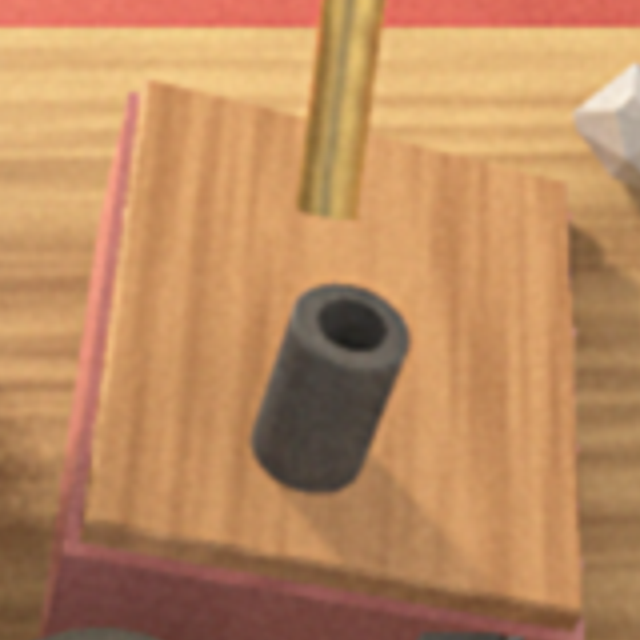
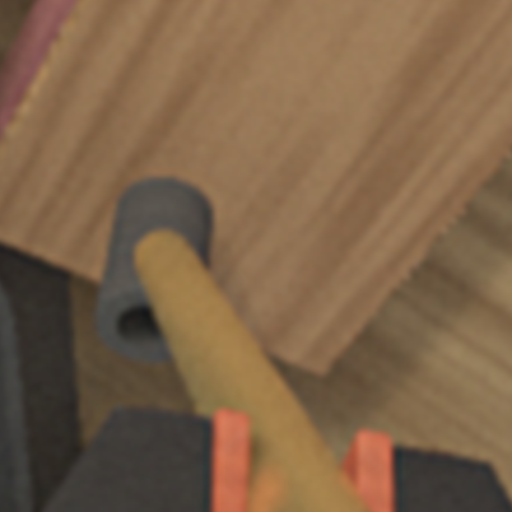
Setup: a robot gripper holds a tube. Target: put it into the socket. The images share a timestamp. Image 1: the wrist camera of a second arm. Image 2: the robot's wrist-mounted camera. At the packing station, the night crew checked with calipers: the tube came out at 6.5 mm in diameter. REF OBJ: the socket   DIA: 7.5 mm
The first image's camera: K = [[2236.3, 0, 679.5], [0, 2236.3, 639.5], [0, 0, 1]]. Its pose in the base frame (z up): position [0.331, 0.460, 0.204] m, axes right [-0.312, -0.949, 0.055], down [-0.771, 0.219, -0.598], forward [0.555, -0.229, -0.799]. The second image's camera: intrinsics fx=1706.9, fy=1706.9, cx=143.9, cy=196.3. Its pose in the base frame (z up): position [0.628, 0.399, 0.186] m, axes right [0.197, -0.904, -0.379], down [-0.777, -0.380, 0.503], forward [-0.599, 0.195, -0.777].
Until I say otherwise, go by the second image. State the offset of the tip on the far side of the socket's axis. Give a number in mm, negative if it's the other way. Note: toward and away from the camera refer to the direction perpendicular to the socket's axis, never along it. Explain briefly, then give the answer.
The second image: tip at (163, 259), socket at (147, 327)
The first image: tip at (326, 213), socket at (352, 325)
Let g be the gap along the axis, d the offset away from the second image's camera, and s the offset to the right in the second image
s ≈ 0.6 mm
In the second image it looks -7.7 mm out along the axis: 0.72 g + 0.7 d = -7.7
In the first image it looks 10.0 mm out along the axis: 0.72 g - 0.59 d + 0.36 s = 10.0
Solving: g = 2.5 mm, d = -13.6 mm
Answer: -13.6
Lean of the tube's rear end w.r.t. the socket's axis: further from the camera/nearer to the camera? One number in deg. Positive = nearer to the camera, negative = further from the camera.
+35
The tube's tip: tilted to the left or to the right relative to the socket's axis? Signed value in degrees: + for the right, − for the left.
-6
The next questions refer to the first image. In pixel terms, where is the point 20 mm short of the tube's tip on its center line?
(351, 20)
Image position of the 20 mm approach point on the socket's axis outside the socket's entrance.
(403, 185)
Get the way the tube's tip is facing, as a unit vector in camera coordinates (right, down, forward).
[-0.17, 0.94, 0.28]
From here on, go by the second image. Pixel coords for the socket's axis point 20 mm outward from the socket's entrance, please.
(126, 457)
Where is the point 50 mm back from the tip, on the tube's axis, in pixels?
(215, 352)
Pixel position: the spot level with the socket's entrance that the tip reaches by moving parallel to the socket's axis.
(165, 244)
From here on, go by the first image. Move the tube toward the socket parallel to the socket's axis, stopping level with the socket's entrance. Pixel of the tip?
(320, 230)
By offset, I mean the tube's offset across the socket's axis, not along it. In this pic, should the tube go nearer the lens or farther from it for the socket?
Nearer
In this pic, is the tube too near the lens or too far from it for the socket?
Too far
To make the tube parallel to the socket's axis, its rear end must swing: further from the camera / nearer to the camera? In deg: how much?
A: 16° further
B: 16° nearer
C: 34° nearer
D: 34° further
C
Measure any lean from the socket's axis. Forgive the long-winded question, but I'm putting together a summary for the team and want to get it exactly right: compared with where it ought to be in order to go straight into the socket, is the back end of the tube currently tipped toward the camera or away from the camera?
Away
